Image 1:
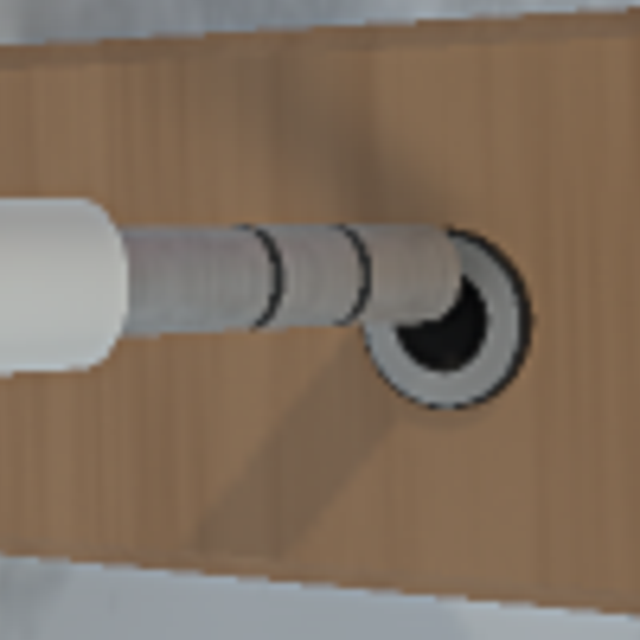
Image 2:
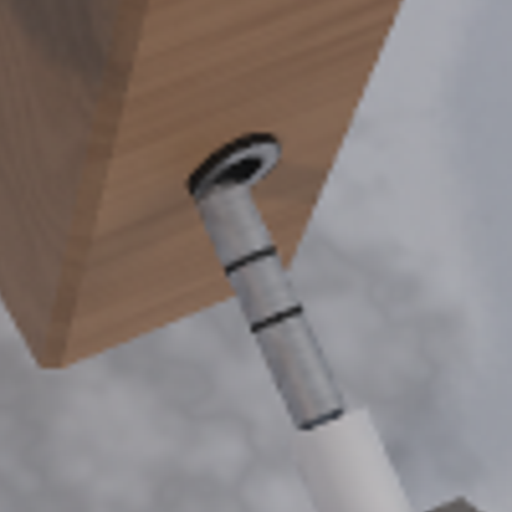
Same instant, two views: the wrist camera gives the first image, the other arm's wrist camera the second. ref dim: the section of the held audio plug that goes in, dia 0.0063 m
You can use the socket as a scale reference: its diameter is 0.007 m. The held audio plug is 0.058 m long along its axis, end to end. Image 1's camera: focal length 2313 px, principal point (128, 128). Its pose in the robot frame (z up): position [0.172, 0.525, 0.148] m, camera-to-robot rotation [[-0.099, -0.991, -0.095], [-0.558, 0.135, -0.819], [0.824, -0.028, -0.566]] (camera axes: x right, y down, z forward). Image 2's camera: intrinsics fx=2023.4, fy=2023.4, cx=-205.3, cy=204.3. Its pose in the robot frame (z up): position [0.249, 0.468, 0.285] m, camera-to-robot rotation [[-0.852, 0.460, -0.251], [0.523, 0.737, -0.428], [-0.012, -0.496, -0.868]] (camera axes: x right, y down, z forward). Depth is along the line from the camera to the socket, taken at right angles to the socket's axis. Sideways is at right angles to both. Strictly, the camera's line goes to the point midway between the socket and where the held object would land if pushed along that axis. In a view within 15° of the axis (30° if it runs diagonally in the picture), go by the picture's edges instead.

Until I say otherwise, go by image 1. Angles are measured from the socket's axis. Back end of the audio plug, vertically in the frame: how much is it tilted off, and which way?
3.6°, up
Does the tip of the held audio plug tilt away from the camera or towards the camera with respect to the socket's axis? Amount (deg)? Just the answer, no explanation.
15.6 degrees towards
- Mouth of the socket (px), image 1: (440, 319)
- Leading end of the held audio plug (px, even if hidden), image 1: (434, 272)
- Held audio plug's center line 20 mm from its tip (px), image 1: (205, 279)
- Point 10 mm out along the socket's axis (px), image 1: (367, 331)
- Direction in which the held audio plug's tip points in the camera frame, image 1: [0.77, 0.02, 0.64]
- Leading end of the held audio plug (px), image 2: (217, 187)
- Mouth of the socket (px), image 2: (237, 173)
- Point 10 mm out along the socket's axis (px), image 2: (280, 240)
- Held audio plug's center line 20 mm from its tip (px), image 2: (288, 344)
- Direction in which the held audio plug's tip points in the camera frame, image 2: [-0.37, -0.91, 0.21]
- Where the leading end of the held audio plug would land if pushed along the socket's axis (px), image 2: (214, 182)
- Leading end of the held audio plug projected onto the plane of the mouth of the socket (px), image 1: (439, 271)
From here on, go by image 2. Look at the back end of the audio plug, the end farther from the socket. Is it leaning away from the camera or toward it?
Away
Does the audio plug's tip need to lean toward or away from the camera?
It needs to lean away from the camera.
